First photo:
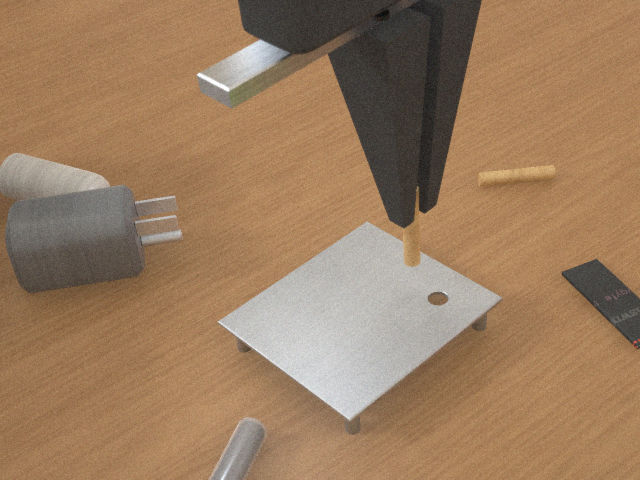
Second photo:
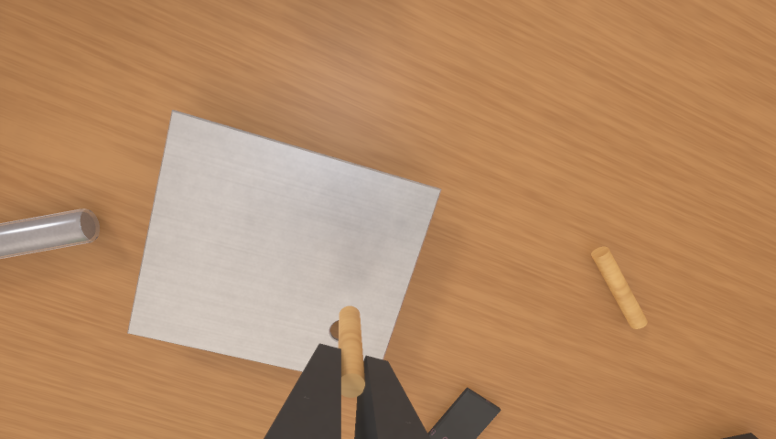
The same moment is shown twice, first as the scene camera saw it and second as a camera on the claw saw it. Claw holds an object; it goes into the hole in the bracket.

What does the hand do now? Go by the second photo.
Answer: Shift the object 2.2 mm to the left and 10.6 mm further from the camera. Then guide it straight in.
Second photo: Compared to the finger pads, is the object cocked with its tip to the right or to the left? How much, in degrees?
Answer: 2° left
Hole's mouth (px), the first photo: [438, 297]
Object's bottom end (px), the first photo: [412, 261]
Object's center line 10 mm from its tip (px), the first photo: [411, 238]
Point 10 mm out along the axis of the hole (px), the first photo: [437, 276]
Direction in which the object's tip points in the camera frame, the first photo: [0.09, 0.78, 0.63]
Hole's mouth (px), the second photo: [341, 331]
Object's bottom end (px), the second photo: [349, 315]
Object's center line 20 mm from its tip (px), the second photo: [350, 356]
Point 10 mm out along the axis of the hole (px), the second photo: [341, 349]
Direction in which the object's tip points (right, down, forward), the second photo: [-0.08, -0.25, 0.96]
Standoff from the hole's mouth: 11.1 mm
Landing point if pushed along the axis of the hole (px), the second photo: [349, 298]
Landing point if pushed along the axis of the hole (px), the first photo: [412, 285]
